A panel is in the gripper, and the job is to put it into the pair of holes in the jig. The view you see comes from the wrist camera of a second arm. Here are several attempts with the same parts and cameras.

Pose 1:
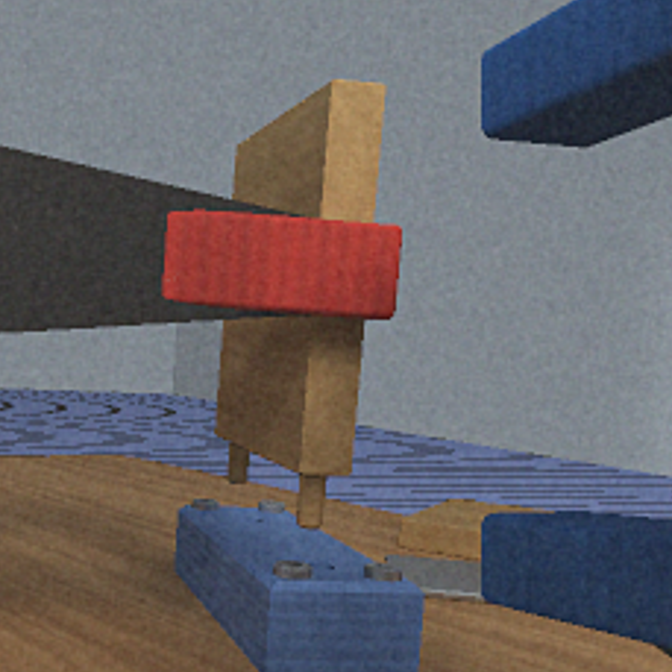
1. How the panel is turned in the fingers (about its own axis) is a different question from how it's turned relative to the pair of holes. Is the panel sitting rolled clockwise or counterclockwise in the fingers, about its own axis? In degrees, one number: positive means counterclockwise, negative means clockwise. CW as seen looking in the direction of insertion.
0
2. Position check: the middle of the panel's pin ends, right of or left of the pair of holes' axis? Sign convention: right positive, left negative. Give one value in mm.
-3.3
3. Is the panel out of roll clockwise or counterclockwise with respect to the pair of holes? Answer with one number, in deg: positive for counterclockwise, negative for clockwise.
0
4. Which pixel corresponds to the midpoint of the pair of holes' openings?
[283, 541]
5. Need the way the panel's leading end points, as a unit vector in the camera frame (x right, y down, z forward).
[-0.06, 0.99, 0.10]

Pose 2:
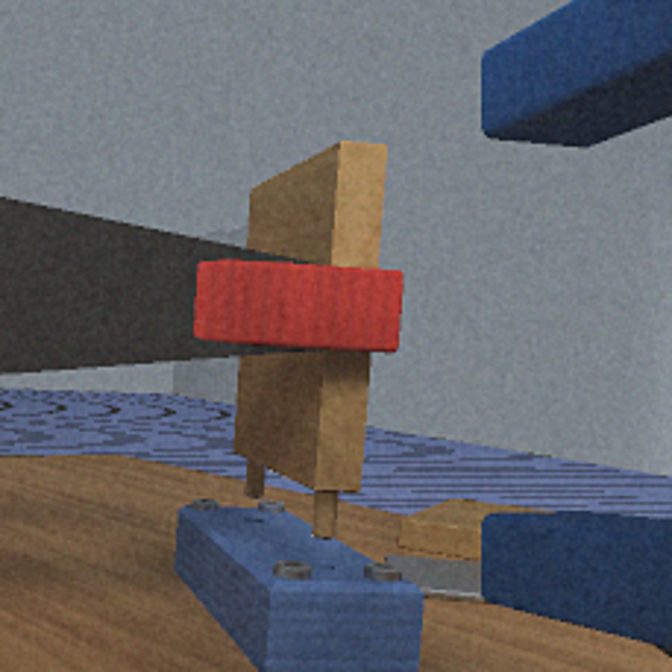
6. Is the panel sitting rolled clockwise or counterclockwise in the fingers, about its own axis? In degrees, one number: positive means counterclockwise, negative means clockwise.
0
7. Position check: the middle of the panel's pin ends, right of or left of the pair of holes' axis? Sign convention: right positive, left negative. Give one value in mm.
0.0
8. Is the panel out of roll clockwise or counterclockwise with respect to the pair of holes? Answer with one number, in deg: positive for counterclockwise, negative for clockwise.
0
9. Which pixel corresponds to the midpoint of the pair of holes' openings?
[283, 541]
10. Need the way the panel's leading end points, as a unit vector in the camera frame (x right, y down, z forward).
[-0.05, 0.99, 0.09]

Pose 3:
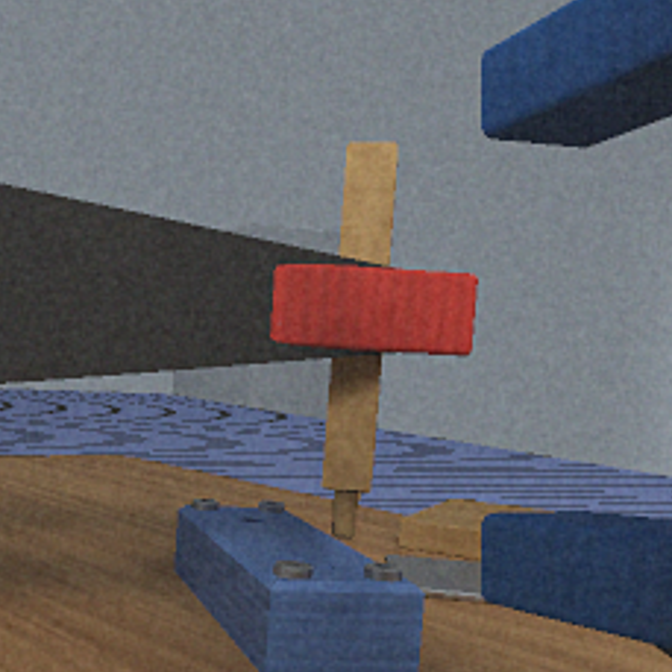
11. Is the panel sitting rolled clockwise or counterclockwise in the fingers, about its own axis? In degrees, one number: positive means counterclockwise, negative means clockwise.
-23
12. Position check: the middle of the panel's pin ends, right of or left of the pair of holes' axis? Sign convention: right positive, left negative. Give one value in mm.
12.6
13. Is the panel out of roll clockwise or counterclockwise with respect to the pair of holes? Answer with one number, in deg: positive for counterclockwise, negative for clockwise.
-23
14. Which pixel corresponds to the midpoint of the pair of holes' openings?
[283, 541]
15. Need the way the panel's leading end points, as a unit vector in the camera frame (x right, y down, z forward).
[-0.05, 0.99, 0.09]

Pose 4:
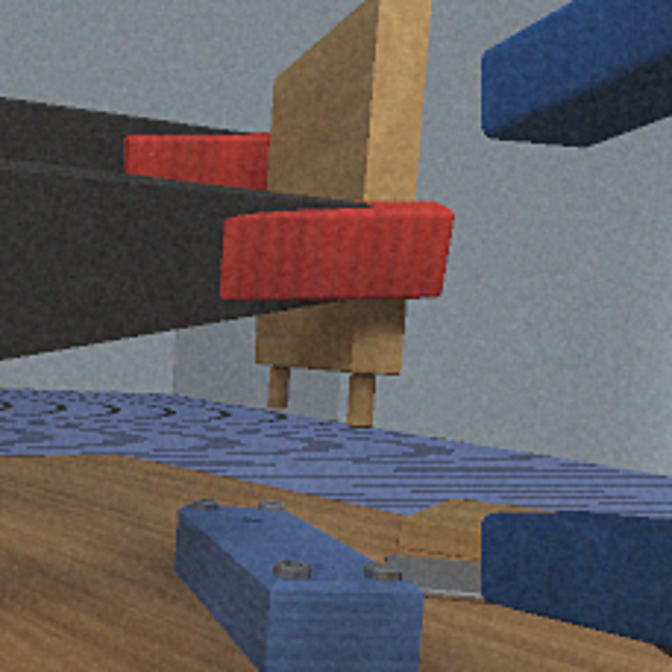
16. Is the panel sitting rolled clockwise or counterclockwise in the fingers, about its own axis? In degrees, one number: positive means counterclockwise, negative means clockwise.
-1
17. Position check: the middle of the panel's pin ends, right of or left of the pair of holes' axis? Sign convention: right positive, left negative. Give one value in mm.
4.1
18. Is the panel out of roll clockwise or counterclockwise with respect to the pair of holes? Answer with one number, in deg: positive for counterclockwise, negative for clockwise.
0
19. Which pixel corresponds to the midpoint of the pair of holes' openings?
[283, 541]
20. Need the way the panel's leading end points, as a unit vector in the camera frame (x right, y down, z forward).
[-0.06, 0.99, 0.09]

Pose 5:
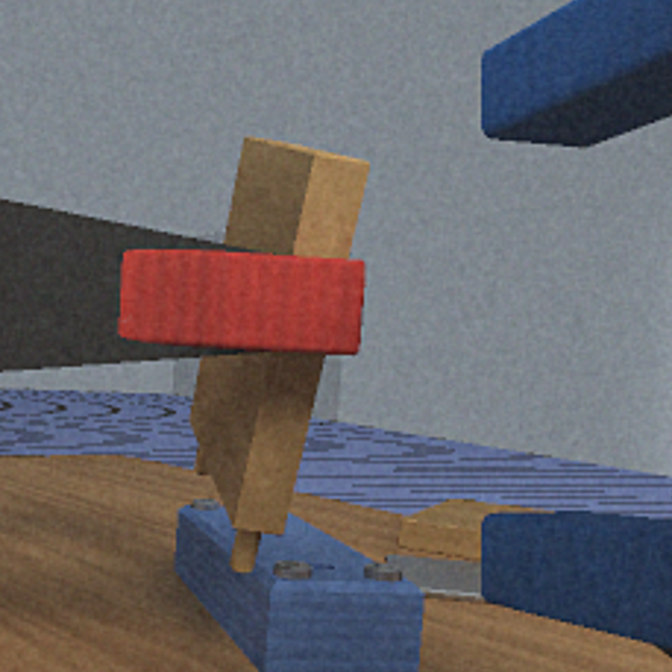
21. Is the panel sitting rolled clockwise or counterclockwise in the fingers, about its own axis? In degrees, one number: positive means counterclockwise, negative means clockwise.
1
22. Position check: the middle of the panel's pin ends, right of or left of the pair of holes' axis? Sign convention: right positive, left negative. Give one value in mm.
-12.8
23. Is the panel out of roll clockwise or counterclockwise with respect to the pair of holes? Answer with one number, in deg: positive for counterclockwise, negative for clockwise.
-3
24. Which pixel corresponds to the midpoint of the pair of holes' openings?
[283, 541]
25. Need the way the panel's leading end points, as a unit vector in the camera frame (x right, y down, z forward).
[-0.16, 0.94, 0.31]

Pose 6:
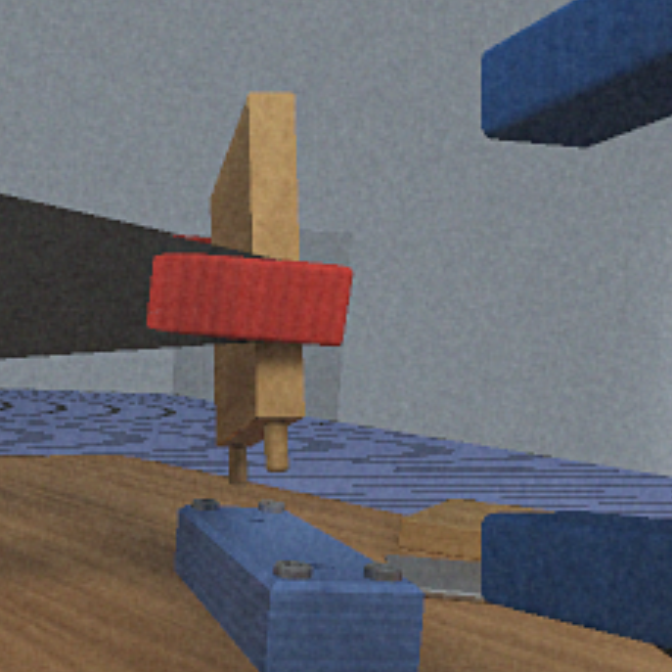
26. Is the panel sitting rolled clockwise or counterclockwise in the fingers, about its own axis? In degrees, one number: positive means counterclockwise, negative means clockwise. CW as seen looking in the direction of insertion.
-8
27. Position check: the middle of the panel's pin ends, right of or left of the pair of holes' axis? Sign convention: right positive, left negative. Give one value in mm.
-6.4
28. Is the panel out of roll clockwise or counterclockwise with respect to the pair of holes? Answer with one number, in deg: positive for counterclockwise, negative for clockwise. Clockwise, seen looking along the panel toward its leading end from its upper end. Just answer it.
-6
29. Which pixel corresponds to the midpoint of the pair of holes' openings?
[283, 541]
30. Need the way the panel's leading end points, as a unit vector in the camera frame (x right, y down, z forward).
[0.01, 0.99, -0.10]
